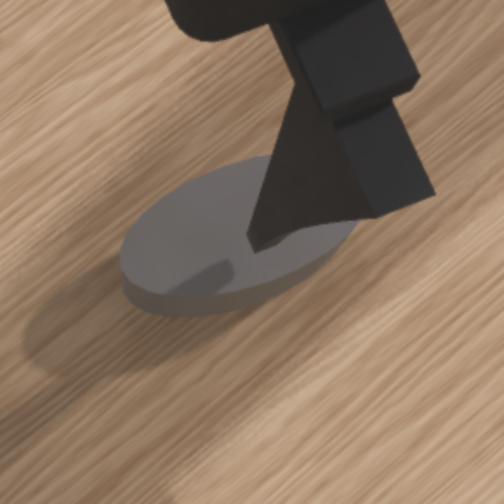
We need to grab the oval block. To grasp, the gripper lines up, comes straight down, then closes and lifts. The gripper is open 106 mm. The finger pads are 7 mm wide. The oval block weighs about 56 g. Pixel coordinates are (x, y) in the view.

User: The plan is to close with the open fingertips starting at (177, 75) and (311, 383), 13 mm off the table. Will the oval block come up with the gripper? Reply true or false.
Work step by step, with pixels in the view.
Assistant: Way in: clear.
The fingers overlap it by 15 mm from their tips.
Width at the pads: 36 mm
Once gripped, the pads press on it head-on.
Weight: about 56 g
Center of mass: (241, 238), 3 mm horizontally from the middle of where it's gripped
The pads can hold that.
Answer: true
